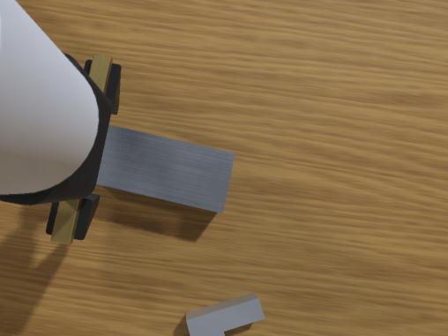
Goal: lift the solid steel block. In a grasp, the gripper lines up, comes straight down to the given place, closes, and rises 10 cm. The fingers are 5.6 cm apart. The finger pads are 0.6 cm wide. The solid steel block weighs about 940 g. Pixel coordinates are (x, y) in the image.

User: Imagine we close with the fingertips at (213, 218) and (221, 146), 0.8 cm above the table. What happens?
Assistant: It swings in the fingers, since they grip too far from its center of mass.
